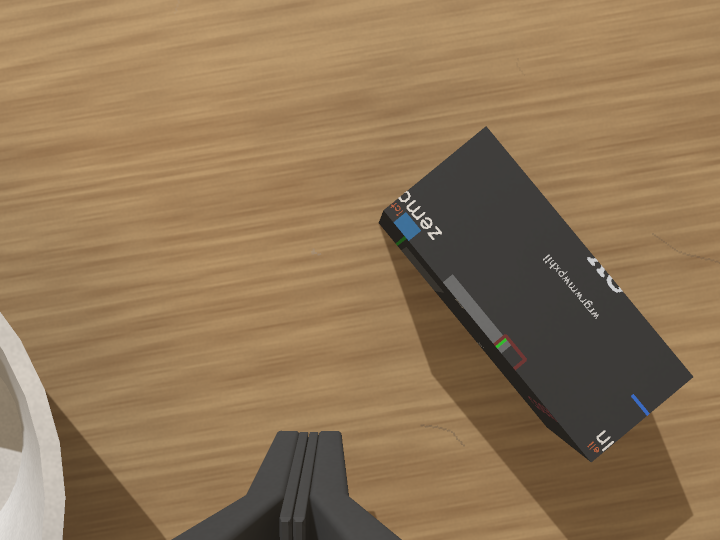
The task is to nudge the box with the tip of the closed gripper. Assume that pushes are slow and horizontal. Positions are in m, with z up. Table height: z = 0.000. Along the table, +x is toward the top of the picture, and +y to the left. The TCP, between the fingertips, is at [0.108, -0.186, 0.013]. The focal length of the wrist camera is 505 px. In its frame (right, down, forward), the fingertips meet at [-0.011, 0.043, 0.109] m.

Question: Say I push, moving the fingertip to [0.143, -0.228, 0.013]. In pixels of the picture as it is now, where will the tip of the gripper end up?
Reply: [506, 304]

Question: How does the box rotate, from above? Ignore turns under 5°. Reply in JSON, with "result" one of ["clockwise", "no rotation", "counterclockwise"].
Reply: {"result": "no rotation"}
